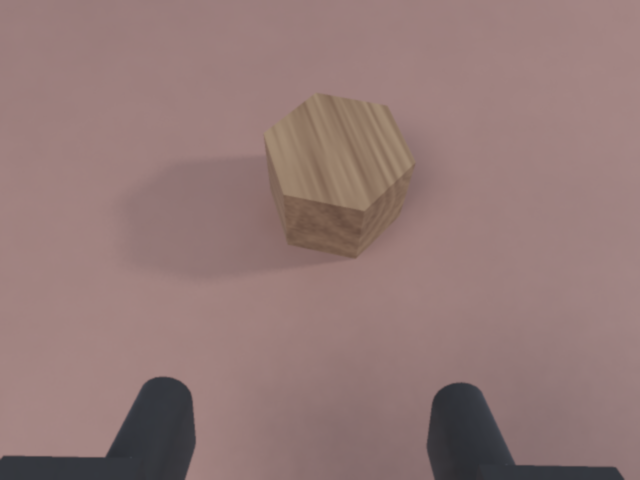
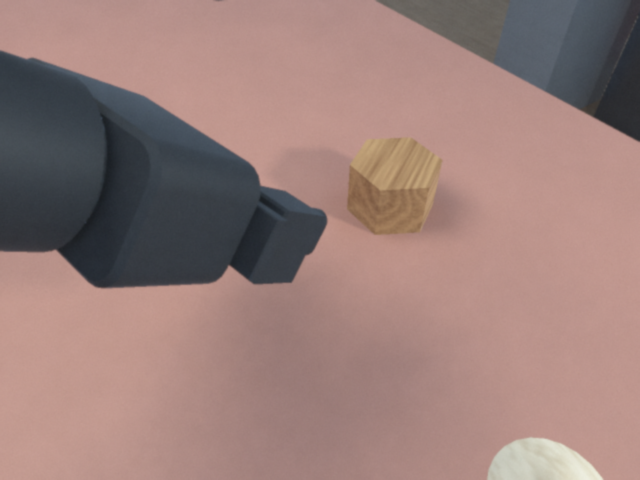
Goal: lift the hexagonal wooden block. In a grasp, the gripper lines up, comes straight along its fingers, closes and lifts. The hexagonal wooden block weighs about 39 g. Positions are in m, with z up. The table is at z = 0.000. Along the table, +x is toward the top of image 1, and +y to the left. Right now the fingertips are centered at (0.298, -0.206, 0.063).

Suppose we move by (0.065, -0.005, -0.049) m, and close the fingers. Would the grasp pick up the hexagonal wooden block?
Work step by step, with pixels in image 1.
Open fingertips: (260, 248) and (395, 251)
Their height above the table: 0.014 m
Way in: clear.
The fingers overlap it by 0.004 m from their tips.
They only catch its edge, so the first finger pushes it aside.
Answer: No.

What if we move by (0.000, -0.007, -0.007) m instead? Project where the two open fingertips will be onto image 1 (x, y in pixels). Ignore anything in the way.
(235, 423) and (455, 427)

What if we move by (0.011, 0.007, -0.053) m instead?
(211, 410) and (367, 413)

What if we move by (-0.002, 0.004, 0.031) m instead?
(126, 396) and (447, 402)

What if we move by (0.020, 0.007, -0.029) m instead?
(197, 360) and (372, 363)
